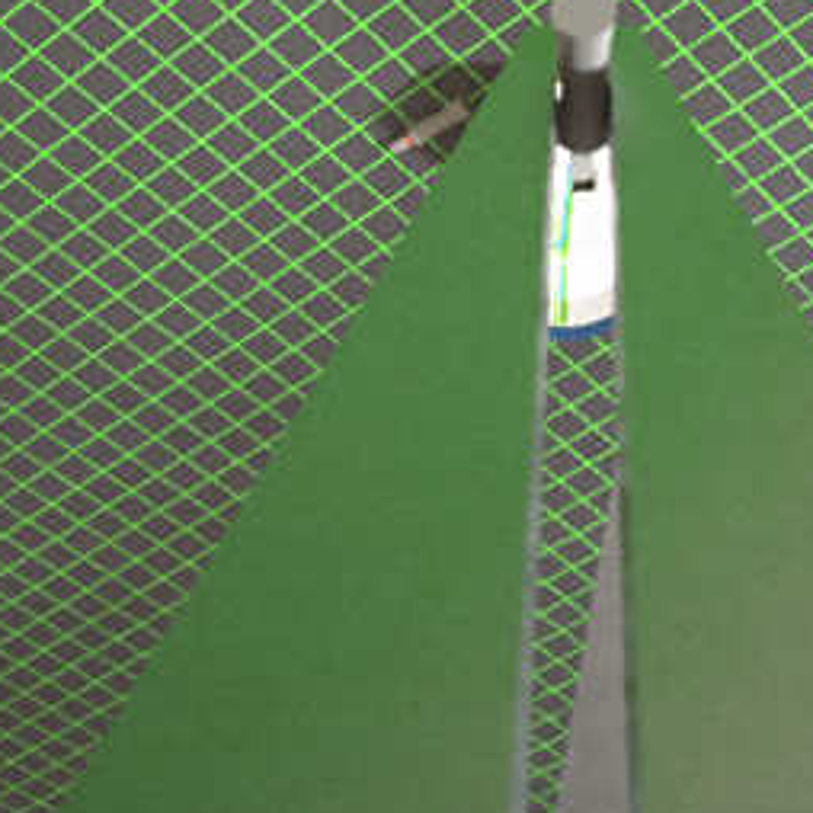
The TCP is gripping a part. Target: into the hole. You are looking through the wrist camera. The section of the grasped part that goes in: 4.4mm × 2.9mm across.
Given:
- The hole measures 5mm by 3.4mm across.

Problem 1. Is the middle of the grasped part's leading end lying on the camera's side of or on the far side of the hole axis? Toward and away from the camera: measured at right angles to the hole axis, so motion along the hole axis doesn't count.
Camera's side
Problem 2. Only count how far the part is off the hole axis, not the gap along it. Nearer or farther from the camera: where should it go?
farther
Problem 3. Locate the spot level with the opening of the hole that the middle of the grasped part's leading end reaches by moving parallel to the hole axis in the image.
(582, 203)
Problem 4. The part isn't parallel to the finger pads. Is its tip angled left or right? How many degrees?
0°
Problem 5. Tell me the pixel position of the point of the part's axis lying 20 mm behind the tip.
(583, 76)
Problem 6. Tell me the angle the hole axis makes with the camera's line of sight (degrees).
29
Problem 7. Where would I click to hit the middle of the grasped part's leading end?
(582, 166)
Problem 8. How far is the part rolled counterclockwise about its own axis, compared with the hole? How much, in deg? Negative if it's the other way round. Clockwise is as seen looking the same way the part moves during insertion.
0
